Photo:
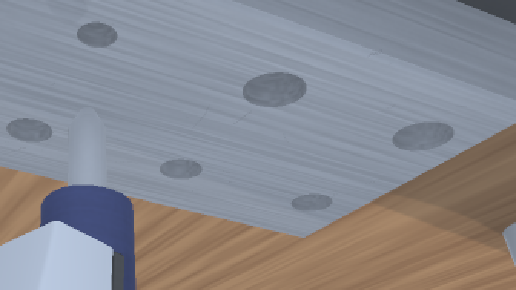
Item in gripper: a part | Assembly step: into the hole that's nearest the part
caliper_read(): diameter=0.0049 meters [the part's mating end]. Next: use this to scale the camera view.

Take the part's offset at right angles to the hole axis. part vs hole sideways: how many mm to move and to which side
1 mm, right

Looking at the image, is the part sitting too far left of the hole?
Yes

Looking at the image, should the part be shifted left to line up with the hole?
No

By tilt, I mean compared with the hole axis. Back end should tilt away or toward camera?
away

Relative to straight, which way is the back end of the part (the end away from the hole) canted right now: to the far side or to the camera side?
Camera side

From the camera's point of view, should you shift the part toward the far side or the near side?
The near side

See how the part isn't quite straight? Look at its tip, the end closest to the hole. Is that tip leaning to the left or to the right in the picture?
Left

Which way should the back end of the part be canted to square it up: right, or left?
It should be canted left.
